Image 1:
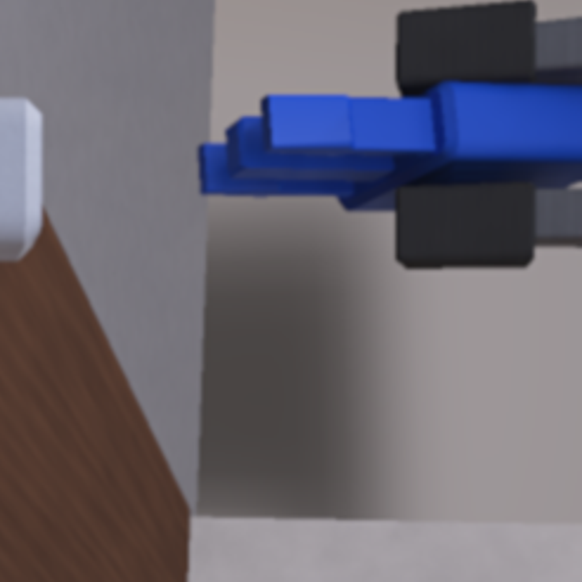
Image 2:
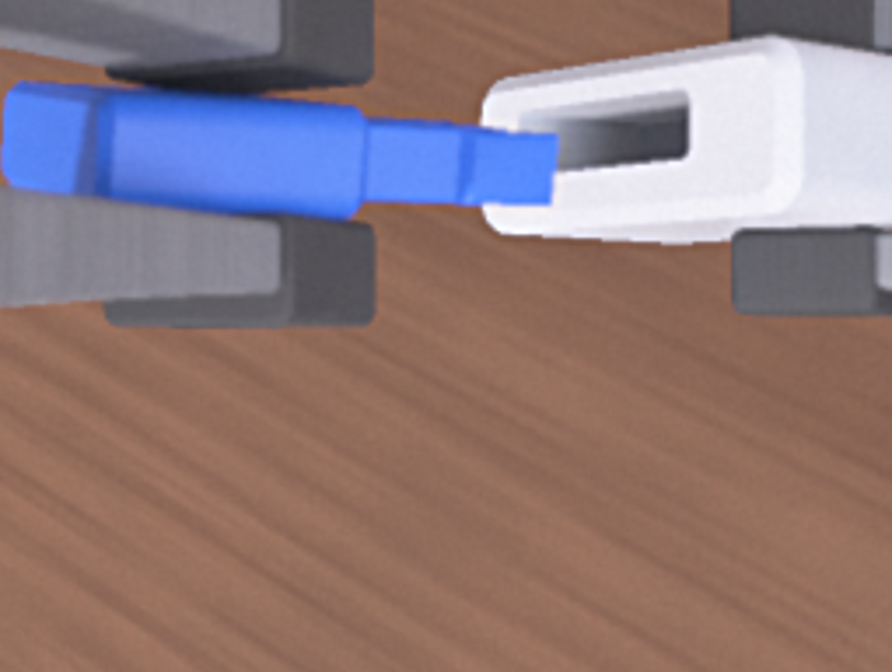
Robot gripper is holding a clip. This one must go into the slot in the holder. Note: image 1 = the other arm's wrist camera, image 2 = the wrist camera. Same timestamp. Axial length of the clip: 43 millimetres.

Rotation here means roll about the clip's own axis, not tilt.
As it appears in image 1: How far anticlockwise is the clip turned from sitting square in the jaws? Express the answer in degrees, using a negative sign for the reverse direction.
9.8
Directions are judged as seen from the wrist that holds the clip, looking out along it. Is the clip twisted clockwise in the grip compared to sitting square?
Yes
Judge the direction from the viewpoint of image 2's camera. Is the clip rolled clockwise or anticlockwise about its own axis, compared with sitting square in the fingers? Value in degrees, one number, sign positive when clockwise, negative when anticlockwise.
9.8
